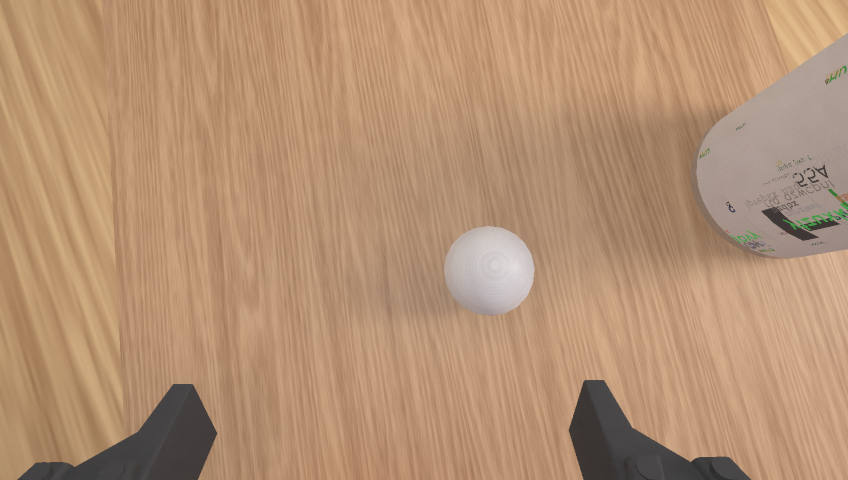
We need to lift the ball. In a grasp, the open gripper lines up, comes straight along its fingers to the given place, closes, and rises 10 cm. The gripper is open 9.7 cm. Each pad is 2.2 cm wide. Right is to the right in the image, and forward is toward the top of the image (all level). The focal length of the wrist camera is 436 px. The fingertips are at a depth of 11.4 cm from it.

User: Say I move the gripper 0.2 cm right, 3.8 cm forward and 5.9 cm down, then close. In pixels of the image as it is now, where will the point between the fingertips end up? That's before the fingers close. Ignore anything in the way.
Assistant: [408, 282]

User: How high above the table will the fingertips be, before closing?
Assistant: 2.1 cm

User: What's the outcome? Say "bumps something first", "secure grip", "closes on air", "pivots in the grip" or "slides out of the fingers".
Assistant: bumps something first

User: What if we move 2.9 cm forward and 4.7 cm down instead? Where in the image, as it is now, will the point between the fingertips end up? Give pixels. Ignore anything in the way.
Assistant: [401, 303]

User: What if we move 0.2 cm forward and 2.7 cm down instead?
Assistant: [397, 384]

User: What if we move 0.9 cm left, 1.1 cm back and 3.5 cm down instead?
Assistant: [373, 422]

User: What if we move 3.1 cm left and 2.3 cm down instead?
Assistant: [297, 393]

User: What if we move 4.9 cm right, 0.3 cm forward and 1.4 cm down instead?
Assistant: [562, 389]

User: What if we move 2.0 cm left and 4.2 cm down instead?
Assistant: [344, 384]

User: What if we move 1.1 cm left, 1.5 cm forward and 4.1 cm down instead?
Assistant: [368, 341]
